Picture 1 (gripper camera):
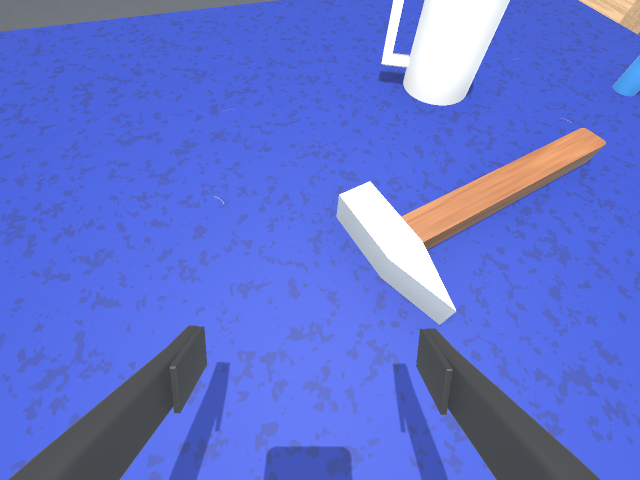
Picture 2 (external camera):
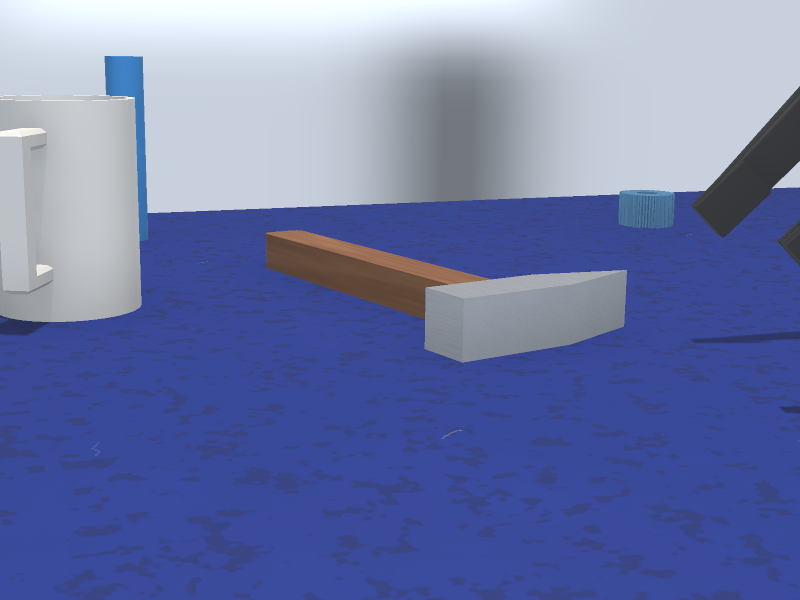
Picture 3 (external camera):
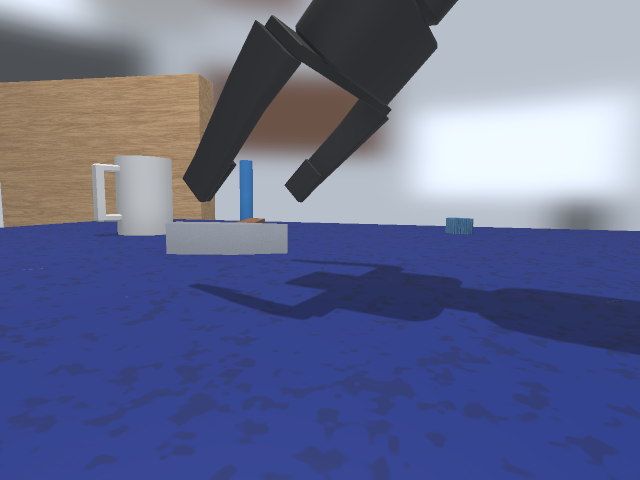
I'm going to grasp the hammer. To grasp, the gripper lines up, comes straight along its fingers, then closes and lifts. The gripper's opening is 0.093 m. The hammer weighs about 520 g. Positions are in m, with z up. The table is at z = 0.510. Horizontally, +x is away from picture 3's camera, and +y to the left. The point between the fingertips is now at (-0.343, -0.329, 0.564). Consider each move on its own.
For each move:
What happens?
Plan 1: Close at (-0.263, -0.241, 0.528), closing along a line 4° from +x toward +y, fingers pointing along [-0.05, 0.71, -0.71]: It's held firmly, and lifts cleanly.
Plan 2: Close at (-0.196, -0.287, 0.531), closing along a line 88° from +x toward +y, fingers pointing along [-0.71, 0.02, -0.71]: It swings in the fingers, since they grip too far from its center of mass.
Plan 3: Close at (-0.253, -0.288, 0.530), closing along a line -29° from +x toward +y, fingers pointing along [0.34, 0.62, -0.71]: It swings in the fingers, since they grip too far from its center of mass.
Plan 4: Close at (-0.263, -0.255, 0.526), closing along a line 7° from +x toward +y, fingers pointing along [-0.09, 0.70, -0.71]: It's held firmly, and lifts cleanly.
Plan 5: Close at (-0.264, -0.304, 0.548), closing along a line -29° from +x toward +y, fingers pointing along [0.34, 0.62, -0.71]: The fingers miss it, and close on air.
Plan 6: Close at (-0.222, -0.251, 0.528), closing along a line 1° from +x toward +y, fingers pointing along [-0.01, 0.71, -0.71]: A finger hits the hammer on the way in.
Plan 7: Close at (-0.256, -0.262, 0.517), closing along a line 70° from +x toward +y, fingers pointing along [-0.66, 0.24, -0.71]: A finger hits the hammer on the way in.
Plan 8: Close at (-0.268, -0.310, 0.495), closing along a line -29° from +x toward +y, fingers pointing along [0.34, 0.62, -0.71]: A finger hits the table on the way in.
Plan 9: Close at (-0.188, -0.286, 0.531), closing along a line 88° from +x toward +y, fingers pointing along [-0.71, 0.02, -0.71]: It swings in the fingers, since they grip too far from its center of mass.
